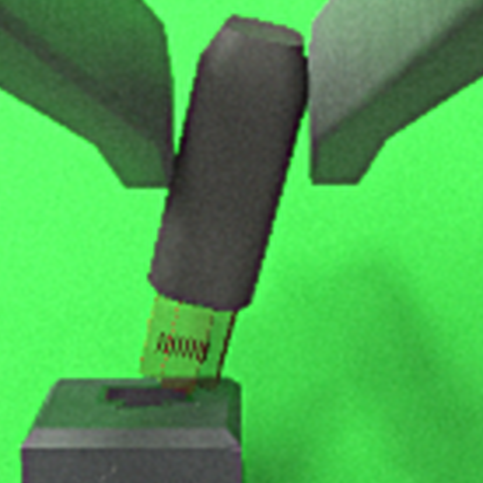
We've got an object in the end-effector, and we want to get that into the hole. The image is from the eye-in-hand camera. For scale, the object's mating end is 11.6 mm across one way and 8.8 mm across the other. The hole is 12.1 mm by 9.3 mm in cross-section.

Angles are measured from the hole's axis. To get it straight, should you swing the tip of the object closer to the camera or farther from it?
closer
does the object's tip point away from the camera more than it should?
yes
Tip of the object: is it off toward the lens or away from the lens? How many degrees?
Away from the lens, 18°
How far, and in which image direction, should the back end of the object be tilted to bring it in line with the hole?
13° to the left
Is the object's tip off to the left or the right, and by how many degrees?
The left, 13°
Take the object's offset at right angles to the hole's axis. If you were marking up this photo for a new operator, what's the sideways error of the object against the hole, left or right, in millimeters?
Right, 5 mm
